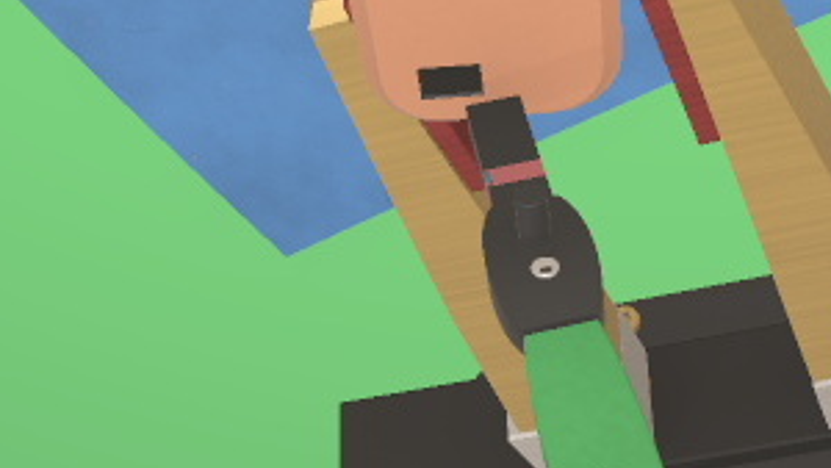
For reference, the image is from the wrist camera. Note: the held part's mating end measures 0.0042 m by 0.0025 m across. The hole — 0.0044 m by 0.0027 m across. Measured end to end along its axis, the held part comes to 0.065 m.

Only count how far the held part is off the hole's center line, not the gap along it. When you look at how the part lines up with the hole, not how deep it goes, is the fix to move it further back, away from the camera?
No
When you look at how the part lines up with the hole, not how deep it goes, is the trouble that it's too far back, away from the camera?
Yes
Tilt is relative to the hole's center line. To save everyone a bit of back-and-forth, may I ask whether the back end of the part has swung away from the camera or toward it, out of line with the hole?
Toward
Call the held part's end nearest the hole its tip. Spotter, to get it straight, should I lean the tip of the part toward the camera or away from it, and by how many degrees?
Toward the camera, 3°
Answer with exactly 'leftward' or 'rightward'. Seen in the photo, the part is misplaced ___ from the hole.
rightward
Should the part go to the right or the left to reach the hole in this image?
The left
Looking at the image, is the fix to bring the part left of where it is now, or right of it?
The fix is to bring it left.
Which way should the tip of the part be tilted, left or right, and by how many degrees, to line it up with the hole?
Right, 11 degrees
